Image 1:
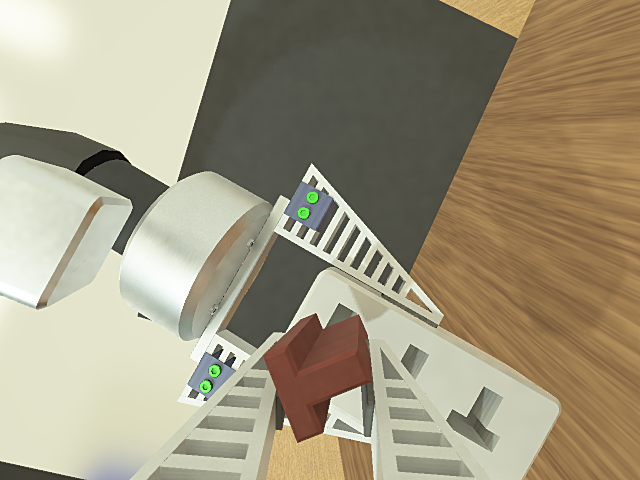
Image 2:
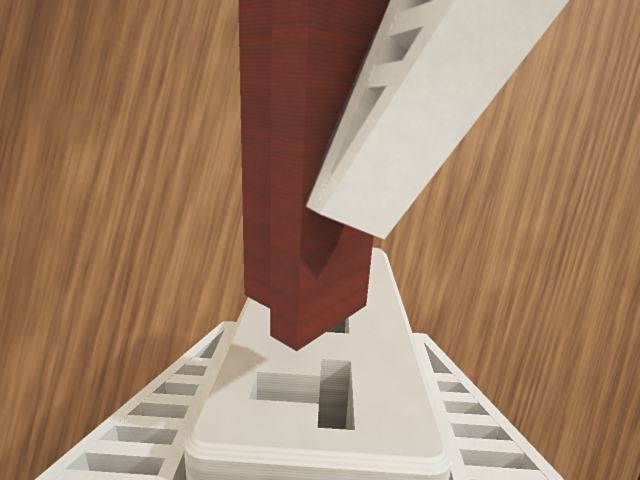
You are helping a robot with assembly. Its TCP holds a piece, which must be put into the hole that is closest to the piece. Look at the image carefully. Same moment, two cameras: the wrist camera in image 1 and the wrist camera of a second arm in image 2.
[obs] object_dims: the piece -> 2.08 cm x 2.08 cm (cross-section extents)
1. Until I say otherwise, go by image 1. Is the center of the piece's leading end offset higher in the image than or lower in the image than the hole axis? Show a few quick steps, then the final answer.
Tip at (337, 334), hole at (335, 330)
Gap along the axis ≈ 18.7 mm
Pushed straight in, it lands at (338, 325)
Its miss has a component of 4.9 px toward the top of the picture
Scale that way ≈ 2.42 px/mm
Offset = 4.9 / 2.42 = 2.0 mm
Answer: Higher

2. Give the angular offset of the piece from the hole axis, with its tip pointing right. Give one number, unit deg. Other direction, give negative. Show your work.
Tip at (337, 334)
50 mm back along its center line: (325, 370)
If it were straight, that would be at (332, 373)
The difference has a component of 7.1 px left
At about 4.06 px/mm, that's 7.1 / 4.06 = 1.7 mm
Its back end leans asin(1.7 / 50) = 2° that way, so its tip points right
Answer: 2

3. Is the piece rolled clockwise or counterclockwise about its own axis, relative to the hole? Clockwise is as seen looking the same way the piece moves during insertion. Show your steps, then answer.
Across its tip, its midline runs from (314, 343) to (360, 324)
Matched to the hole, that would run from (325, 356) to (349, 312)
So it's rolled about 37° clockwise
Answer: Clockwise

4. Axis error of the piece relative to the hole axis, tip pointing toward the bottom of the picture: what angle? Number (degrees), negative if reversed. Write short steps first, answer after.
Tip at (337, 334)
50 mm back along its center line: (325, 370)
If it were straight, that would be at (332, 373)
The difference has a component of 2.9 px toward the top of the picture
At about 4.12 px/mm, that's 2.9 / 4.12 = 0.7 mm
Its back end leans asin(0.7 / 50) = 1° that way, so its tip points toward the bottom of the picture
Answer: 1

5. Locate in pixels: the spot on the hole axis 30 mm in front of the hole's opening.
(333, 346)

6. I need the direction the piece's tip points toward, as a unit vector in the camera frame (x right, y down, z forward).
[0.10, 0.06, 0.99]

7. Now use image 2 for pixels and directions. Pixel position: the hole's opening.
(302, 388)

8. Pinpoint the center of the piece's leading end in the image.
(294, 310)

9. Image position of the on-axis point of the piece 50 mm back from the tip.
(302, 31)

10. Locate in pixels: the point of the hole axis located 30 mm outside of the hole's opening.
(307, 259)

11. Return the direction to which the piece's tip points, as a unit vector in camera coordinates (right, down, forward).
[-0.05, 0.93, 0.36]

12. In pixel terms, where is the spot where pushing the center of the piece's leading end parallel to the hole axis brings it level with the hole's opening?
(291, 387)
